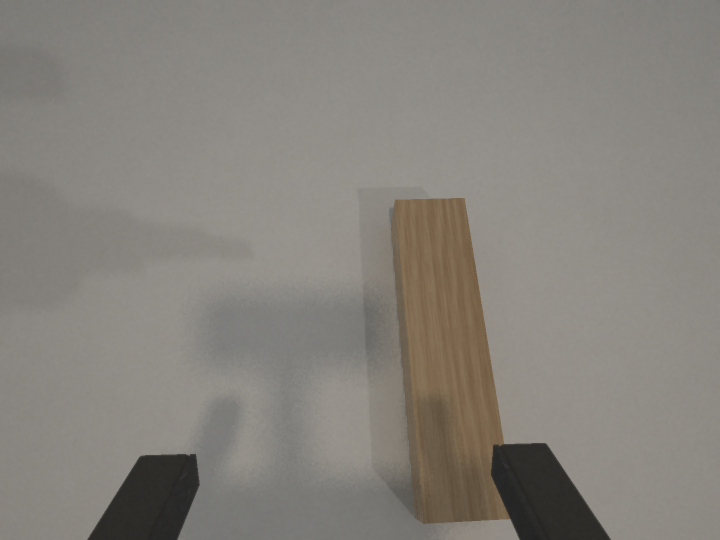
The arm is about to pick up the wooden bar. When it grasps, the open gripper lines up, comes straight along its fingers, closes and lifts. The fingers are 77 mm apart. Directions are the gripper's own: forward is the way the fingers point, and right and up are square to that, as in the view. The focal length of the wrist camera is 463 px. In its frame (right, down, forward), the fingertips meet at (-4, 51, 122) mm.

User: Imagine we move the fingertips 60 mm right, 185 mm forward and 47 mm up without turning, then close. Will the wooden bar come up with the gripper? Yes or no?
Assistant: No

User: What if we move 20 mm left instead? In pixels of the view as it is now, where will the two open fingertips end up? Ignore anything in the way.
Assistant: (121, 471) and (418, 461)

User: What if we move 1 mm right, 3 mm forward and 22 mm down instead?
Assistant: (212, 528) and (484, 518)
